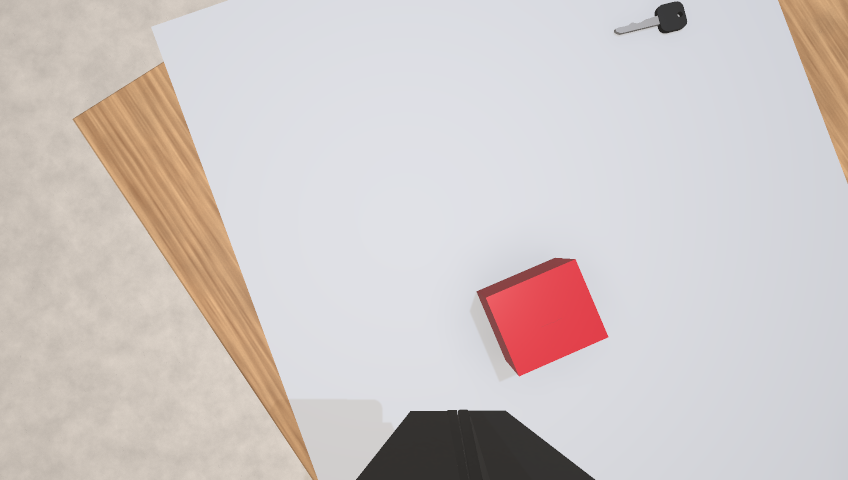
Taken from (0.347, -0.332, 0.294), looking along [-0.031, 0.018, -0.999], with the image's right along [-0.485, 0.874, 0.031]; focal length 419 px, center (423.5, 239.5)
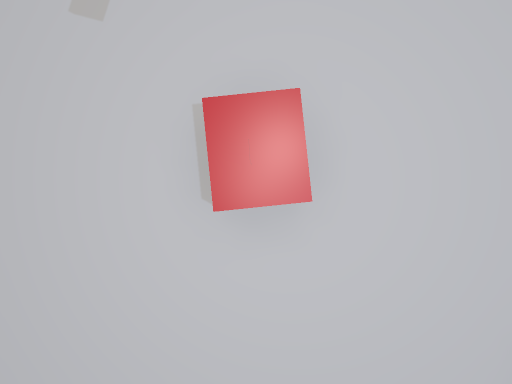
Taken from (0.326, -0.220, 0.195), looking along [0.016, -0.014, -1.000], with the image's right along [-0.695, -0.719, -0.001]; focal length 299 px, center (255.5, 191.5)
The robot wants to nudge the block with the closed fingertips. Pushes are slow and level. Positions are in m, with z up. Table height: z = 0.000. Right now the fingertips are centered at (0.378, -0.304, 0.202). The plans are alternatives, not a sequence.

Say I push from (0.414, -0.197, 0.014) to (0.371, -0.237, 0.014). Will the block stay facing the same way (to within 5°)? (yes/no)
no

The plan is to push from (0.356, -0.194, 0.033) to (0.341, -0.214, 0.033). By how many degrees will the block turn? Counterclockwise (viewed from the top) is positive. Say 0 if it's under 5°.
13

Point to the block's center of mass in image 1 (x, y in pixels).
(538, 312)

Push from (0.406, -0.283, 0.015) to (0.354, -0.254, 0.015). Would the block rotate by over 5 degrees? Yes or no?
Yes

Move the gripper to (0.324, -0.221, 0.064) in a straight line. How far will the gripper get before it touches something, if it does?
All the way

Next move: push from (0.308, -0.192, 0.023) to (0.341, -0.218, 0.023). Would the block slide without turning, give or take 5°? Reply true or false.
false

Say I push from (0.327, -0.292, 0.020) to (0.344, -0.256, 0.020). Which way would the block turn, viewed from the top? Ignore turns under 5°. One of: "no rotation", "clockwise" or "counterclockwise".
counterclockwise

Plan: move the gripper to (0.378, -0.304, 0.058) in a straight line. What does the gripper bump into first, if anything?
Nothing

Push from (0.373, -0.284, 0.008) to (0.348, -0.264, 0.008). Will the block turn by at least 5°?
Yes.
